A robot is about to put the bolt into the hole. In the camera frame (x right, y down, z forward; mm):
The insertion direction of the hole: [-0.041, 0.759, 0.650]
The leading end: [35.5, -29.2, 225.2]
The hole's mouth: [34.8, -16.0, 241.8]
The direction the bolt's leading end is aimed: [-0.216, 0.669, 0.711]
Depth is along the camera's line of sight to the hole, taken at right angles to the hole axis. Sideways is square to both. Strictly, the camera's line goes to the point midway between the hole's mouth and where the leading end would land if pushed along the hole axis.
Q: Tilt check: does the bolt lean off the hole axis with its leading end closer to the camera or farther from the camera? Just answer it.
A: Farther
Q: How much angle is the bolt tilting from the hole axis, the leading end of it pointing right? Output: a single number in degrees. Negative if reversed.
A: -11
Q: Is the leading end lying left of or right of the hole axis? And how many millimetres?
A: Right, 1 mm
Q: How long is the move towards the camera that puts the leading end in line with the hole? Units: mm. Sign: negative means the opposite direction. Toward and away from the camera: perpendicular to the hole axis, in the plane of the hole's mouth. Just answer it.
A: -4
